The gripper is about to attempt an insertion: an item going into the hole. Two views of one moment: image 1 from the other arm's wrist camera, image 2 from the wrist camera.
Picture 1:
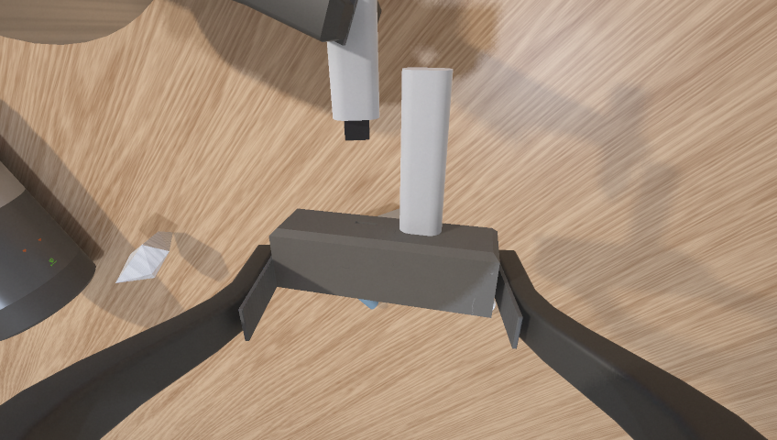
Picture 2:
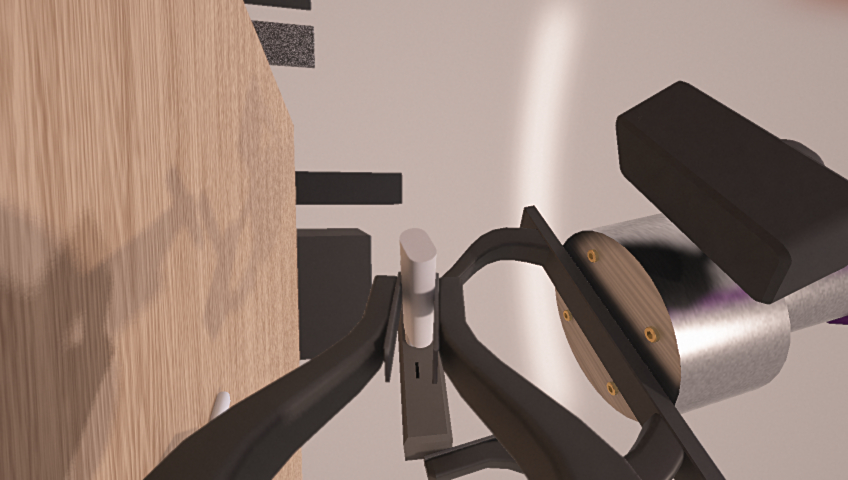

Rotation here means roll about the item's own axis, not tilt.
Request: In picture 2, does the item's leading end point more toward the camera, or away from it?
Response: away
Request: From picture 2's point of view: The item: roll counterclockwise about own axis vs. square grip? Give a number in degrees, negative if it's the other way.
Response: 26
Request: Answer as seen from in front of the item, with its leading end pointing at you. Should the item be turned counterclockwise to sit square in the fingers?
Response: yes
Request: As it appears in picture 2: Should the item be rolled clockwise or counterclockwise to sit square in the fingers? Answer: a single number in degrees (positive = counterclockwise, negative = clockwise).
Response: -26
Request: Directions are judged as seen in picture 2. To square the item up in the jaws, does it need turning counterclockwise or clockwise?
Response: clockwise
